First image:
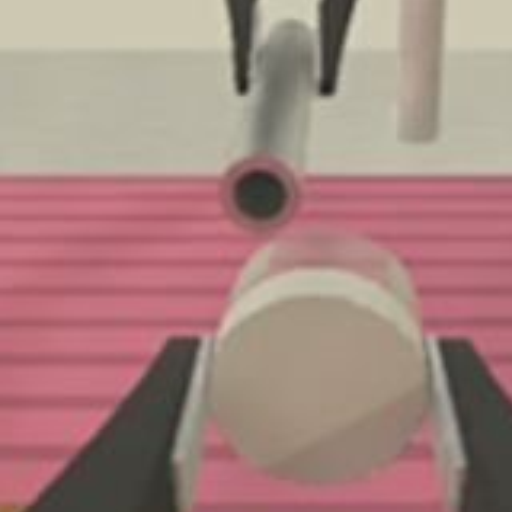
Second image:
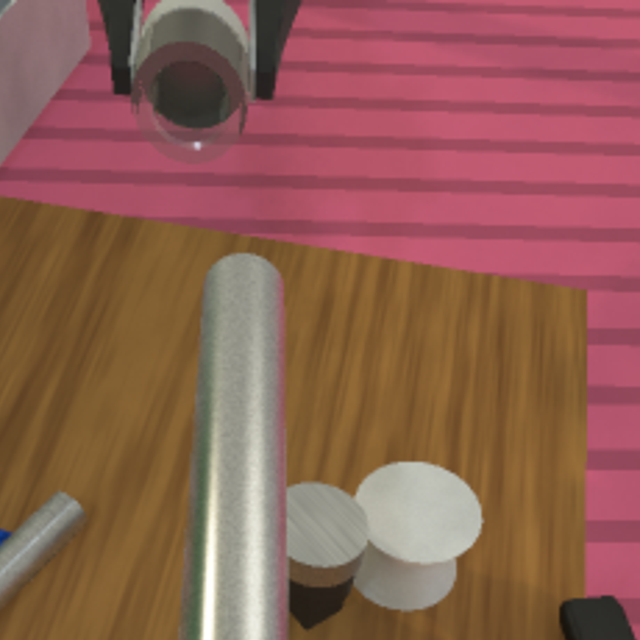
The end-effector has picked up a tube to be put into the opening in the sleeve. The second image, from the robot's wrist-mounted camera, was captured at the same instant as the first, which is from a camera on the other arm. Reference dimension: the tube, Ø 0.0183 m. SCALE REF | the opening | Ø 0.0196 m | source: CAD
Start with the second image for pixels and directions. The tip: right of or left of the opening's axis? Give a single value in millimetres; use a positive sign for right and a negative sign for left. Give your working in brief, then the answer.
Tip at (243, 291), opening at (189, 106)
Gap along the axis ≈ 67.0 mm
Pushed straight in, it lands at (253, 114)
Its miss has a component of 65.1 px right
Scale that way ≈ 3.88 px/mm
Offset = 65.1 / 3.88 = 16.8 mm
Answer: 16.8

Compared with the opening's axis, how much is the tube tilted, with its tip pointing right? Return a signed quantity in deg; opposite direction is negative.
-1

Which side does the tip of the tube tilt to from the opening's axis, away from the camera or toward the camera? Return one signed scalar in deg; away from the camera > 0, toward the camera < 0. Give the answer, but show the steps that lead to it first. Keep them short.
If it were straight, the tube would be seen about 39° from end-on
It's seen about 34° from end-on
Its tail end leans 39 - 34 = 5° toward the camera, so its tip points away from the camera
Answer: 5
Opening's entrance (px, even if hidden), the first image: (323, 319)
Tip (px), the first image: (260, 195)
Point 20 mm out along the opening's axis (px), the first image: (328, 271)
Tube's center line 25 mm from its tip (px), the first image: (268, 156)
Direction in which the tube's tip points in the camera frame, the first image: [-0.03, 0.52, -0.85]
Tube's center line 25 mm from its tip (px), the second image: (241, 366)
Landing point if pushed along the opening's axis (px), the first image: (217, 324)
